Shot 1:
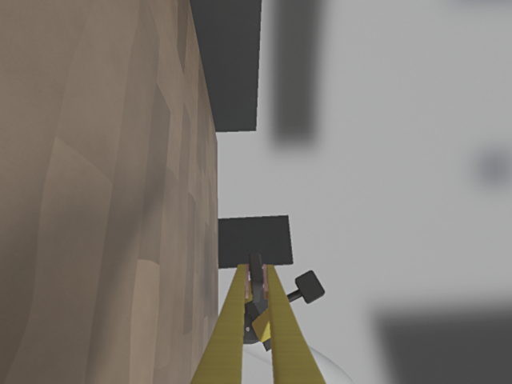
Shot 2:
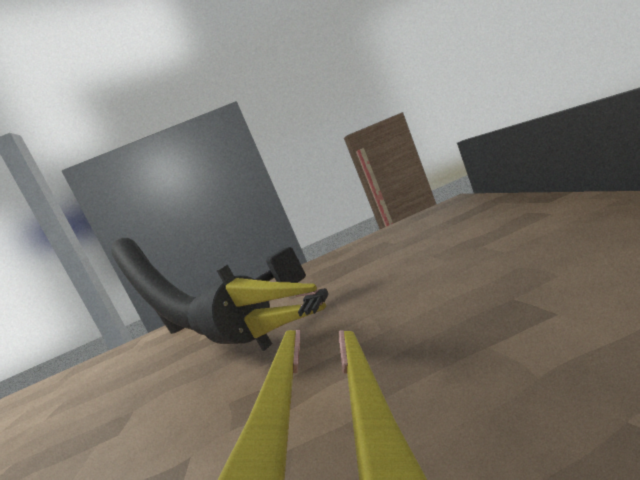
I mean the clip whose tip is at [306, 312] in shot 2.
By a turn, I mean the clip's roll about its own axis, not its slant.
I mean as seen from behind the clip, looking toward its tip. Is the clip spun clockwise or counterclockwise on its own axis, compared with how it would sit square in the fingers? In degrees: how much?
7° counterclockwise

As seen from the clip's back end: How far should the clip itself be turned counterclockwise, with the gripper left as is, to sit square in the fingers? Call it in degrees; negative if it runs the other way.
-7
